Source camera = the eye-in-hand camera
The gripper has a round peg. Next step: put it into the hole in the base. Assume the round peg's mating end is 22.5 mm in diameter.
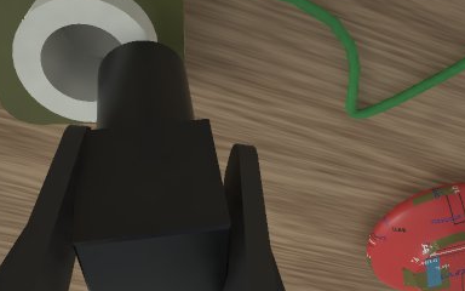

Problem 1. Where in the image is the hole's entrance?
(85, 64)
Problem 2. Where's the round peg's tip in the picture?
(142, 72)
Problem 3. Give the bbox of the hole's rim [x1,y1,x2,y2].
[40, 24, 129, 101]
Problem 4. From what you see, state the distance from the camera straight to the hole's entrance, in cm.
13.1 cm
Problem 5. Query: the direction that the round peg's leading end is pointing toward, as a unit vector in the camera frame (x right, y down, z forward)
[-0.14, -0.70, 0.70]
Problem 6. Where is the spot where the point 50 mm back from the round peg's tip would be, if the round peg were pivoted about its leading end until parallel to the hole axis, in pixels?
(122, 215)
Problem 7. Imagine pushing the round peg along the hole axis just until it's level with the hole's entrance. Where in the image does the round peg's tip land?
(142, 69)
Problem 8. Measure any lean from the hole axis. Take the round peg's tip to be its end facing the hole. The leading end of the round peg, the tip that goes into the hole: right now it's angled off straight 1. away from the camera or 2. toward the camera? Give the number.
2
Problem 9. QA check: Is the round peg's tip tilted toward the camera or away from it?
The tip is tilted 5.4° toward the camera.
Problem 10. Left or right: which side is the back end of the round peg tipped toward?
Right
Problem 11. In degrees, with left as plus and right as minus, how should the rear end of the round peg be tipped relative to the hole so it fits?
+8.1°
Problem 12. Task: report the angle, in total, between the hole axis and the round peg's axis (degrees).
9.7°
